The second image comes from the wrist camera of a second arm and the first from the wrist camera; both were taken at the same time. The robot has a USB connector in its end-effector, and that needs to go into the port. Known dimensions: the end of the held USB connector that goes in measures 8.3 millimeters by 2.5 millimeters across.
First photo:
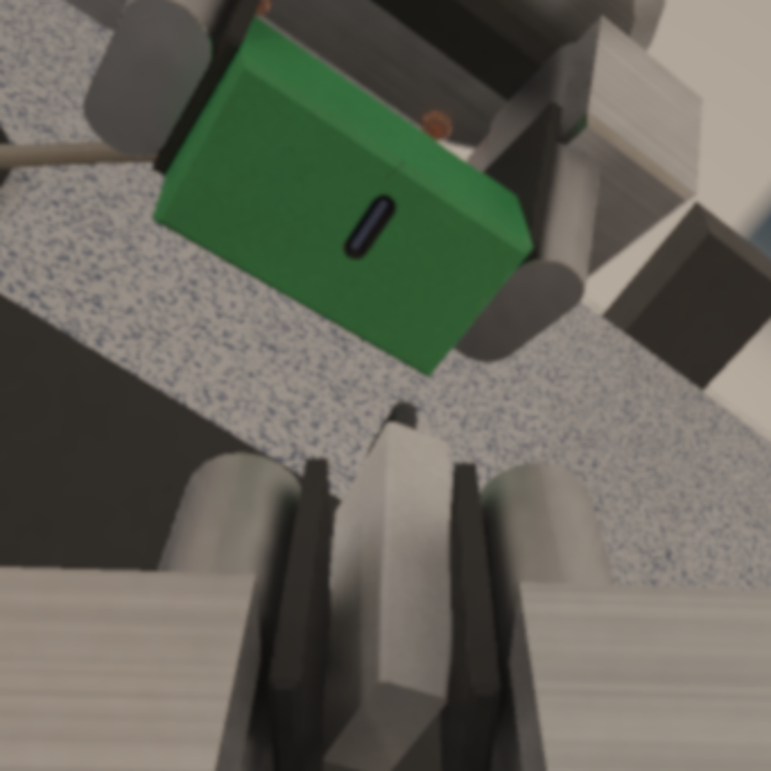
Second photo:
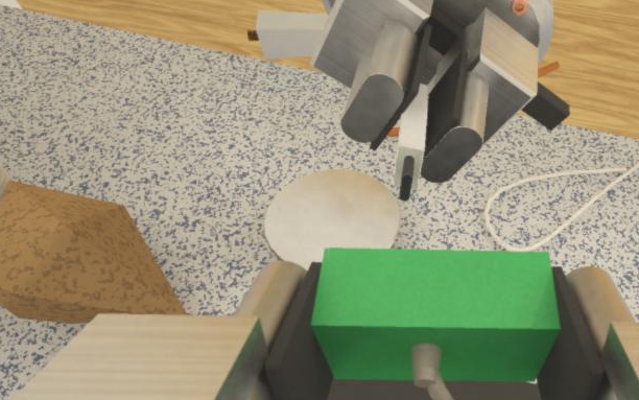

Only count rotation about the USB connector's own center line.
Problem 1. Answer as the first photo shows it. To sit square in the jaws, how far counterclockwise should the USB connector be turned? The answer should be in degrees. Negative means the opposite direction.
23
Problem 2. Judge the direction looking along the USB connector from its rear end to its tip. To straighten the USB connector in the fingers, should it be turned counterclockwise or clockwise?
counterclockwise
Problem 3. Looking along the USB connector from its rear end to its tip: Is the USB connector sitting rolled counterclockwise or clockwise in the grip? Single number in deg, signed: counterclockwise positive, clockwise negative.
-23
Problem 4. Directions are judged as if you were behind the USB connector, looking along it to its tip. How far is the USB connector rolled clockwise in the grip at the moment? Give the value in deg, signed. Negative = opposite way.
23
